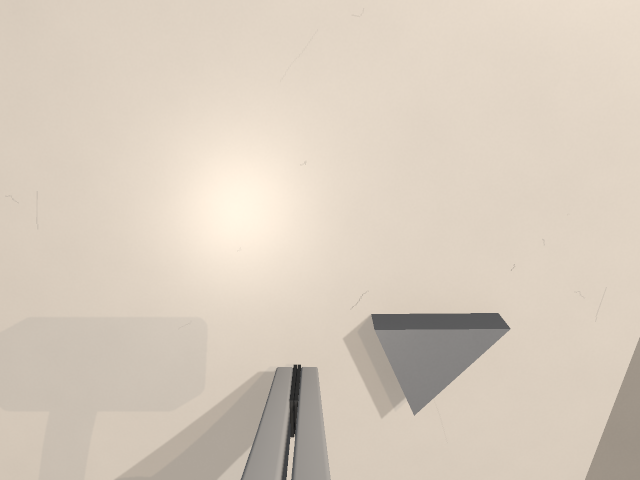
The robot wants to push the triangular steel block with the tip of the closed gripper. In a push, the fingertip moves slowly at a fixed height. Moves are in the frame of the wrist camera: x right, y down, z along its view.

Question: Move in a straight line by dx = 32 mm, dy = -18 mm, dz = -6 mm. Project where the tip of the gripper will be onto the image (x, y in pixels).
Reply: (391, 330)

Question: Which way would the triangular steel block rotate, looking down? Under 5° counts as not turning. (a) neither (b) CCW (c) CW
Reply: c
